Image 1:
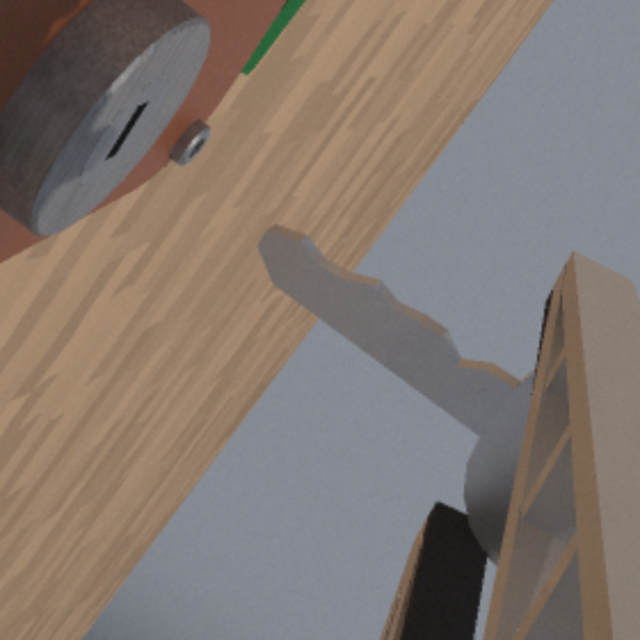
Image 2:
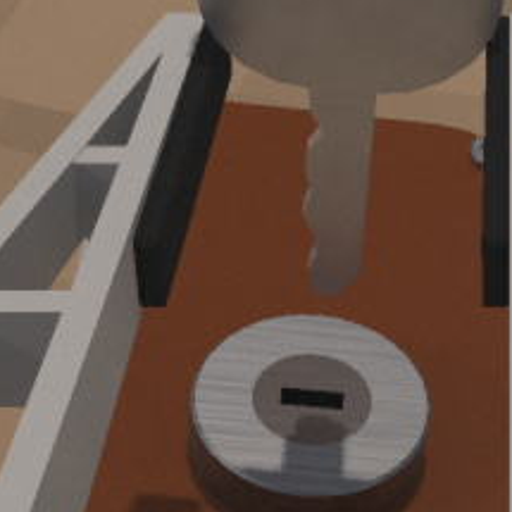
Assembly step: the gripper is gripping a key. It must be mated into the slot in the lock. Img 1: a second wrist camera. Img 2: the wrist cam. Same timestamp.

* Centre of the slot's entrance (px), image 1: x=126, y=130
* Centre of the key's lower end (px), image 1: x=266, y=234
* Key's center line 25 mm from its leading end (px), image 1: x=492, y=402
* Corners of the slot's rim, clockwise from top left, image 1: x=137, y=105, x=148, y=100, x=114, y=155, x=103, y=161
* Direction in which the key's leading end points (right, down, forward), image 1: [-0.80, -0.60, -0.07]
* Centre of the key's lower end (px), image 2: x=325, y=288
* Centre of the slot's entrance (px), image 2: x=312, y=398
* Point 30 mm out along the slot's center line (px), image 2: x=340, y=176
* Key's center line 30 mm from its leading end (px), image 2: x=345, y=43
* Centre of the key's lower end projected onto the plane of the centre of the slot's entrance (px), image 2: x=312, y=393
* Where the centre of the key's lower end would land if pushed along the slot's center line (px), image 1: x=129, y=129
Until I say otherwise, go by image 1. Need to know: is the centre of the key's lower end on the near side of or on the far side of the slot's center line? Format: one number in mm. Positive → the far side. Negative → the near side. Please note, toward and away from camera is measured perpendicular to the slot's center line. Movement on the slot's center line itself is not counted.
0.7
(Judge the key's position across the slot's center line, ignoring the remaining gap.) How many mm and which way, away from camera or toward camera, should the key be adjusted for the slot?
0.7 mm toward the camera.
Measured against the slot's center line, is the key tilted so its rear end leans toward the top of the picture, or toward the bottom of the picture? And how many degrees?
Up, 1 deg
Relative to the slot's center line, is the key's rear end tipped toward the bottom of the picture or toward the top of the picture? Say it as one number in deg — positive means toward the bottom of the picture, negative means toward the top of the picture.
-1
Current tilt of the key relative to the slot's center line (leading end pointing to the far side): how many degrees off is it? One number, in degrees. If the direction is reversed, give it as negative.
1
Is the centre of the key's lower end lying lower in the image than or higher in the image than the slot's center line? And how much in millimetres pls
Higher, 0.3 mm
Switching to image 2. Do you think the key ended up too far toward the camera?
No
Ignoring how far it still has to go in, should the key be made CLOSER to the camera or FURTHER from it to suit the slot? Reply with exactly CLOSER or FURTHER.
CLOSER
